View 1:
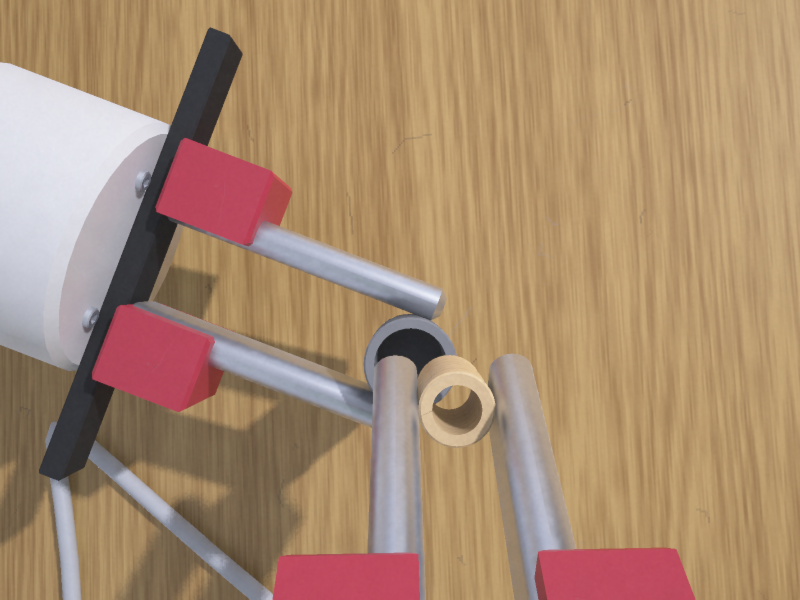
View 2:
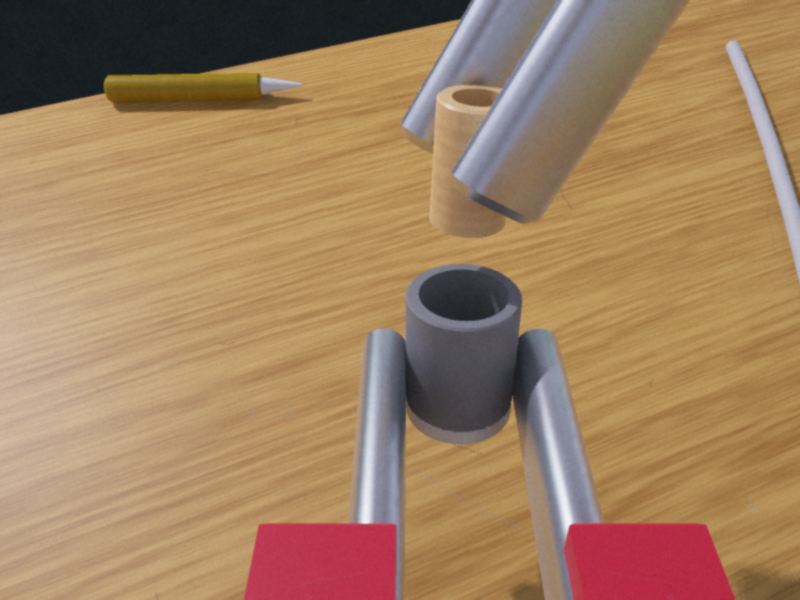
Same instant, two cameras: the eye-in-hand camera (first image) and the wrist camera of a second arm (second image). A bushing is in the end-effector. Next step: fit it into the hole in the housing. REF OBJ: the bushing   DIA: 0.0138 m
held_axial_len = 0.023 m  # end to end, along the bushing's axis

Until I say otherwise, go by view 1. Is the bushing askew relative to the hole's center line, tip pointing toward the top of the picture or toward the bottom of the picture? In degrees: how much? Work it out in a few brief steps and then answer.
Tip at (449, 388)
20 mm back along its center line: (456, 407)
If it were straight, that would be at (456, 402)
The difference has a component of 4.4 px toward the bottom of the picture
At about 5.52 px/mm, that's 4.4 / 5.52 = 0.8 mm
Its rear end leans asin(0.8 / 20) = 2° that way, so its tip points toward the top of the picture
Final answer: up, 2 deg
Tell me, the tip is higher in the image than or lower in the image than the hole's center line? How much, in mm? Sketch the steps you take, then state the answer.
Tip at (449, 388), hole at (410, 364)
Gap along the axis ≈ 10.4 mm
Pushed straight in, it lands at (446, 381)
Its miss has a component of 17.3 px toward the bottom of the picture
Scale that way ≈ 4.49 px/mm
Offset = 17.3 / 4.49 = 3.9 mm
Final answer: lower, 3.9 mm
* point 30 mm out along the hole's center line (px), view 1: (412, 381)
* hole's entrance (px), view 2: (463, 294)
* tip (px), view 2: (467, 219)
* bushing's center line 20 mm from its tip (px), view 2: (477, 112)
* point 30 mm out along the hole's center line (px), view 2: (471, 136)
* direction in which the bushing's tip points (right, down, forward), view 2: [-0.04, 0.83, 0.56]
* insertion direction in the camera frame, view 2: [0.00, 0.82, 0.57]
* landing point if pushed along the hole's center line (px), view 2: (465, 267)
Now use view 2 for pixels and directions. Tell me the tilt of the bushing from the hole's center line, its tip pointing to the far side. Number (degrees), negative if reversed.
-1
